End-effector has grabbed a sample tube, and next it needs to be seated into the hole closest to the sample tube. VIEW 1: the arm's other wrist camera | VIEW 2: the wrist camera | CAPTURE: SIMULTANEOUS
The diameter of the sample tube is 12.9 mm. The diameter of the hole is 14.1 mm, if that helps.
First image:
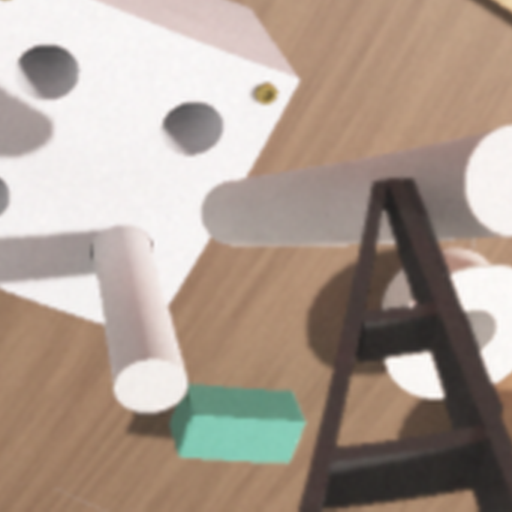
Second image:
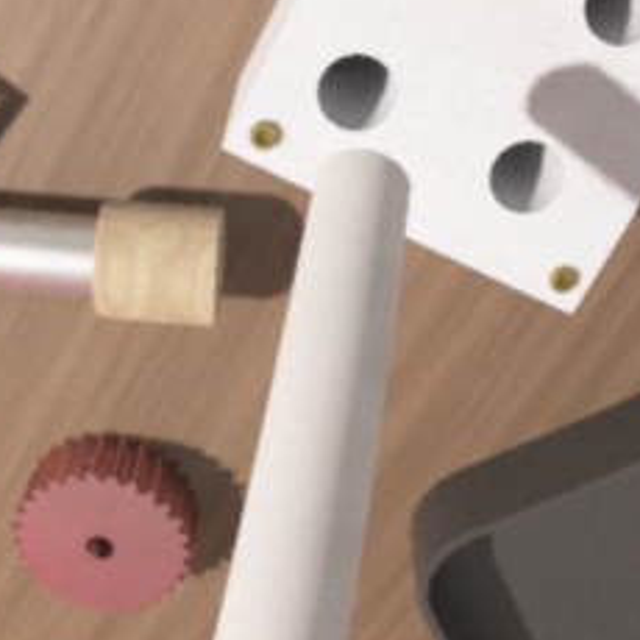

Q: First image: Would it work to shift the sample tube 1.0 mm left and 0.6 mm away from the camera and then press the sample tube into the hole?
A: No. Tilt the sample tube's rear end 16.7° left and 24.0° away from the camera, pivoting on its tip. Then make that move, and guide it straight in.
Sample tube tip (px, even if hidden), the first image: (232, 212)
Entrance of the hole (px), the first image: (192, 128)
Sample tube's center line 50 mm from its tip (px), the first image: (337, 204)
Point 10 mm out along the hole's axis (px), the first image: (199, 146)
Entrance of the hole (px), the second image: (356, 92)
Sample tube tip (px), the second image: (364, 179)
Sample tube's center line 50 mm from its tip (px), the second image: (305, 515)
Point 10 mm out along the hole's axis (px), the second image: (359, 108)
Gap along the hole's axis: 43.7 mm
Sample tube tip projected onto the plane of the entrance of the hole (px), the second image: (352, 97)
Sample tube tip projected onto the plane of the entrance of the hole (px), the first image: (196, 125)
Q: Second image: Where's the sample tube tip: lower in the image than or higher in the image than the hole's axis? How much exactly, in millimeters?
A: Lower, 0.9 mm
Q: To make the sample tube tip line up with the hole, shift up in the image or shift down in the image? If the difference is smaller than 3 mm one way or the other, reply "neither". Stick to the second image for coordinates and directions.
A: neither
